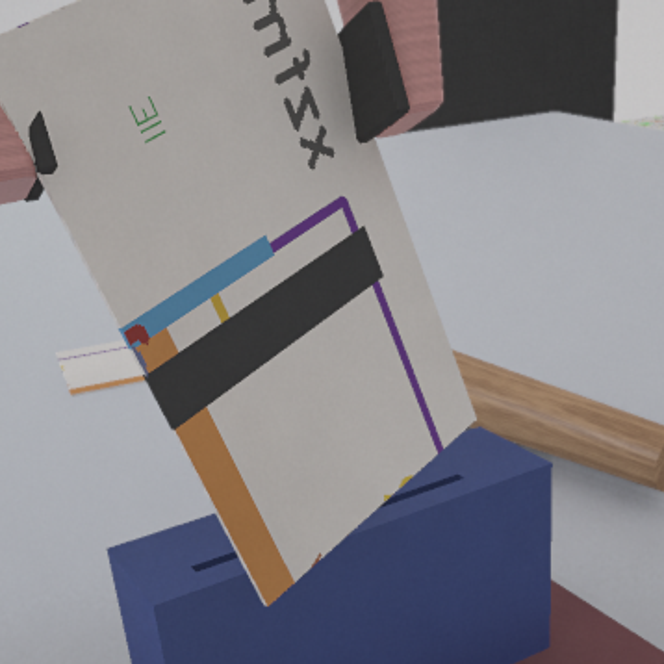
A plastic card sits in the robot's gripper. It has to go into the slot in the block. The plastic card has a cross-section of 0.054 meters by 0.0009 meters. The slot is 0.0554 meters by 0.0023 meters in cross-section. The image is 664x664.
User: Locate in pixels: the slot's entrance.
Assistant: (335, 519)
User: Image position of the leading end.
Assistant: (378, 506)
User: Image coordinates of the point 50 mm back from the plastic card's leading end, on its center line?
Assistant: (258, 229)
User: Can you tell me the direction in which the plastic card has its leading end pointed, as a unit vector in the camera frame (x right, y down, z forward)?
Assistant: [0.36, 0.81, 0.47]
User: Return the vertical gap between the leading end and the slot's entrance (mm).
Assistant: 7.4 mm
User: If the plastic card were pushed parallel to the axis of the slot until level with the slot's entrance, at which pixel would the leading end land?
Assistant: (381, 544)
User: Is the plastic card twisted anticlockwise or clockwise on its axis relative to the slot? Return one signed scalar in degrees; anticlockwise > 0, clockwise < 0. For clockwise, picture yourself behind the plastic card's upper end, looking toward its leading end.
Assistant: 14
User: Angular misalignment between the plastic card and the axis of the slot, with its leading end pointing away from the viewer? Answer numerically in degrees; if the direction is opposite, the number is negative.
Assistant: 2
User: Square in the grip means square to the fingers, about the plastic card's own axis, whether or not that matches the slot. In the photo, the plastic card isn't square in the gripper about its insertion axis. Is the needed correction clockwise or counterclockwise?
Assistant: Clockwise
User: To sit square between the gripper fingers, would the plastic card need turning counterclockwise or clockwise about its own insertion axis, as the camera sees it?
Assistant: Clockwise
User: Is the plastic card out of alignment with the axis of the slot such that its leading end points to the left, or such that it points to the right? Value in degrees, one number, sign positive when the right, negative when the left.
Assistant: 17
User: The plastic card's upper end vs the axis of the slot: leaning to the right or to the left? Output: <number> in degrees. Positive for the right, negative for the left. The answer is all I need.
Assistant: -17
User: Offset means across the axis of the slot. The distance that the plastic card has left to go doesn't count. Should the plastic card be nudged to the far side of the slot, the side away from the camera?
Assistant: Yes
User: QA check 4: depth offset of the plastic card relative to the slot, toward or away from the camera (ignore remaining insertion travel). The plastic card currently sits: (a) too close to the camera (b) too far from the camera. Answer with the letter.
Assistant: a
